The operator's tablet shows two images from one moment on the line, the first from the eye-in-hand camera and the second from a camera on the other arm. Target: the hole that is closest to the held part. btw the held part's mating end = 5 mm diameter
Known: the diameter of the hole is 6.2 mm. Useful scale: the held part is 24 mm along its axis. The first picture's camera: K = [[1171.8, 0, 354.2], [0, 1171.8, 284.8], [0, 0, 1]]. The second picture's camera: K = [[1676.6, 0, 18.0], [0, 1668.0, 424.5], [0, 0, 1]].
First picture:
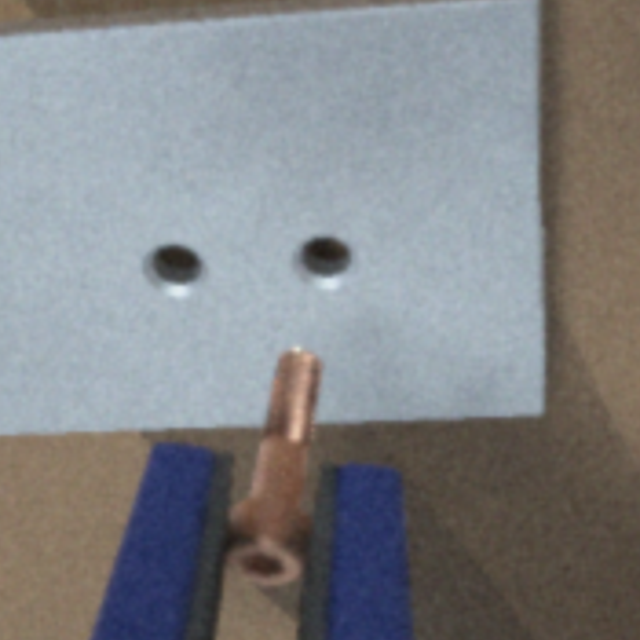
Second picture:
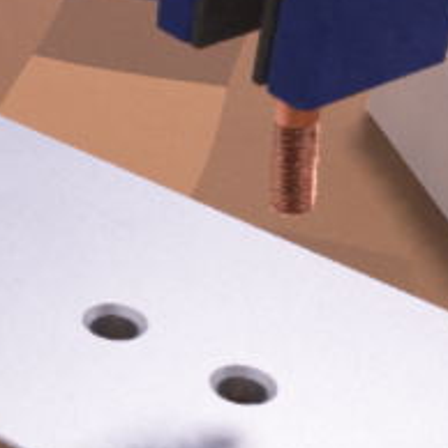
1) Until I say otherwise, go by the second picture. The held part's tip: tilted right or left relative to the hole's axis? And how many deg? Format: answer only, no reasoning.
6° right
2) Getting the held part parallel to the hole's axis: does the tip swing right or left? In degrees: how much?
6° left
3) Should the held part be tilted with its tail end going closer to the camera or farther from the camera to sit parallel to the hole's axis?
Farther
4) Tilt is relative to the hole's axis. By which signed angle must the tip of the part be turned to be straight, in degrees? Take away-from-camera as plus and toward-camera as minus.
-5°
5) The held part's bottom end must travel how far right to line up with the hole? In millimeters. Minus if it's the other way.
-1.5
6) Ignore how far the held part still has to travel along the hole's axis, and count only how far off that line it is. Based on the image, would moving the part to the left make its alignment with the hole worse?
No
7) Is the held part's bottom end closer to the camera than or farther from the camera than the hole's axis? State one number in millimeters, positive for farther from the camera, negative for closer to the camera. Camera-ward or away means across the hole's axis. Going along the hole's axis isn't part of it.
3.7
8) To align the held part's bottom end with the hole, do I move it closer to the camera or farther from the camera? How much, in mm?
3.7 mm closer
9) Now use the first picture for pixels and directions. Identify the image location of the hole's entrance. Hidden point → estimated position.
(325, 262)
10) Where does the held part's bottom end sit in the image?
(300, 363)
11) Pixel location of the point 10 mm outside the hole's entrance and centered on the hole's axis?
(318, 315)
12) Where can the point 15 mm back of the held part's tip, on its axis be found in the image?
(278, 481)
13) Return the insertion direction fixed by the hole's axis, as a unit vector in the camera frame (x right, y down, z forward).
[0.06, -0.62, 0.78]
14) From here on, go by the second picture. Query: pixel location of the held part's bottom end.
(291, 206)
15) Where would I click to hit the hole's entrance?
(243, 384)
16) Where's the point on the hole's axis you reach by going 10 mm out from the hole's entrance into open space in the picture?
(256, 315)
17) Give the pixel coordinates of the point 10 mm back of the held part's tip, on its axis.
(296, 128)
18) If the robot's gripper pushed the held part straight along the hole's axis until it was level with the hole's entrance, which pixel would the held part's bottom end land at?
(259, 369)
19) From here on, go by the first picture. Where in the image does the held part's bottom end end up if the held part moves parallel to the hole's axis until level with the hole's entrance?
(318, 236)
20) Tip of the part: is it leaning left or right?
Right.
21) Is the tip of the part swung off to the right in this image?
Yes.
